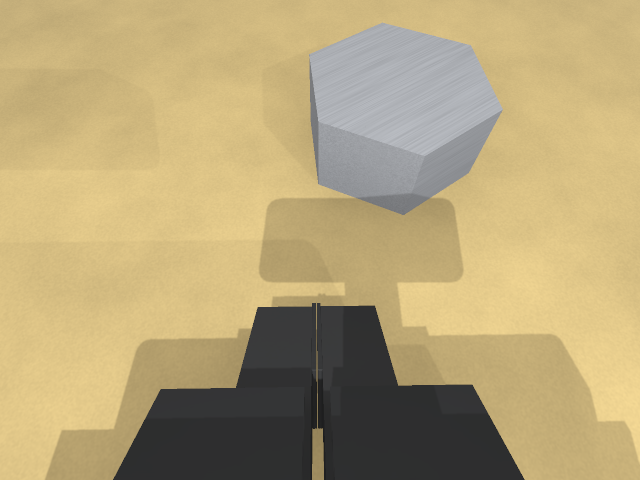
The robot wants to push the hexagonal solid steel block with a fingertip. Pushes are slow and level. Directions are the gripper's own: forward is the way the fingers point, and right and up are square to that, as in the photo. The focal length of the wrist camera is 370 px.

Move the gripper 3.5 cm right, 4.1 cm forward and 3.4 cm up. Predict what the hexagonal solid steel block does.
It slides, and turns counterclockwise by about 25° (seen from above).

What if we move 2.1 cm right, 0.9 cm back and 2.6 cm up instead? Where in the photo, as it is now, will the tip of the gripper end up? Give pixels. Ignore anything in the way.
(416, 246)
